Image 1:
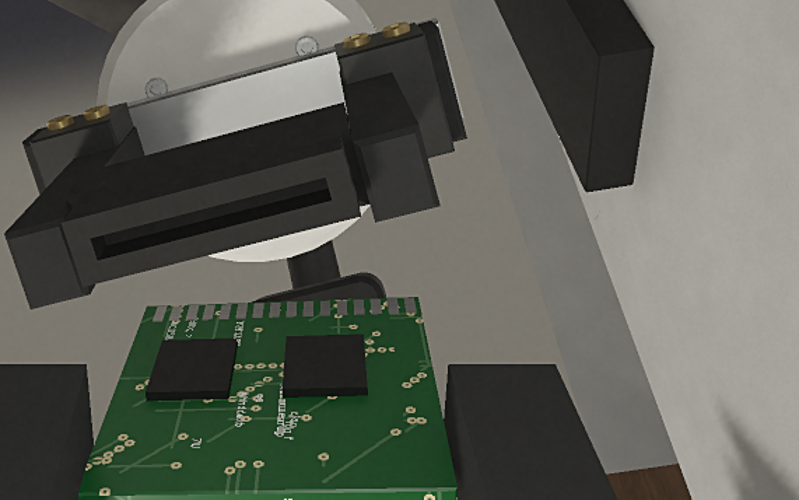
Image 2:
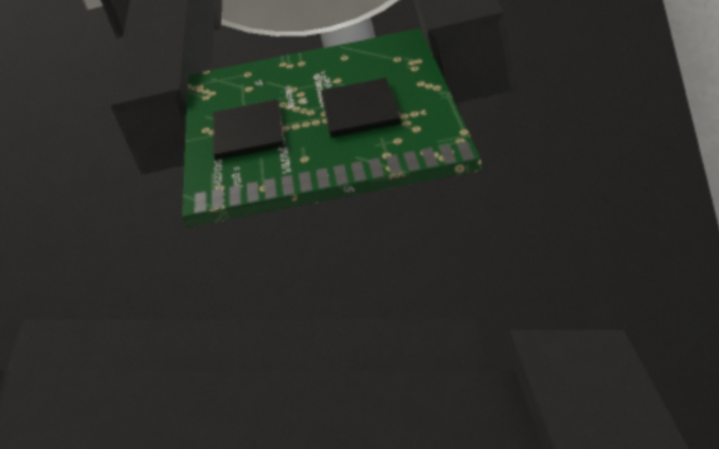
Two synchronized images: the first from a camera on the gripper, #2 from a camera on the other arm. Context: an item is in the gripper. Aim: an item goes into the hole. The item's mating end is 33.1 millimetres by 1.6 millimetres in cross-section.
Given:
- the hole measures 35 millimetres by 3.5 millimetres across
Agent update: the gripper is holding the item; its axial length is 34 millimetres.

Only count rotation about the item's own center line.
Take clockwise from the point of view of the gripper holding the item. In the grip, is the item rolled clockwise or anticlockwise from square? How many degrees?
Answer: 4.1 deg anticlockwise
